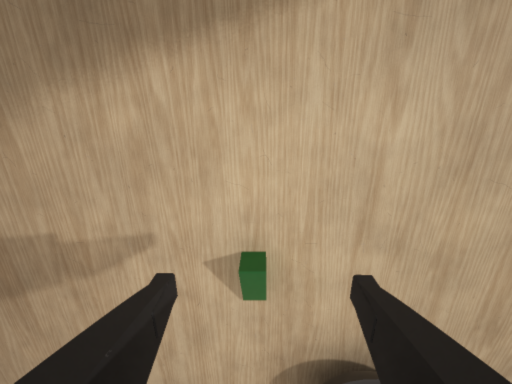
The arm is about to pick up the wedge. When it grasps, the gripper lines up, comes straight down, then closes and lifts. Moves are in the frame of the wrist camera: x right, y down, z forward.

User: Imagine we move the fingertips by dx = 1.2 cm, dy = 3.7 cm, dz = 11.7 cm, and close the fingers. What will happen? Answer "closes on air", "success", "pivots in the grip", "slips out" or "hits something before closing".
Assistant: success
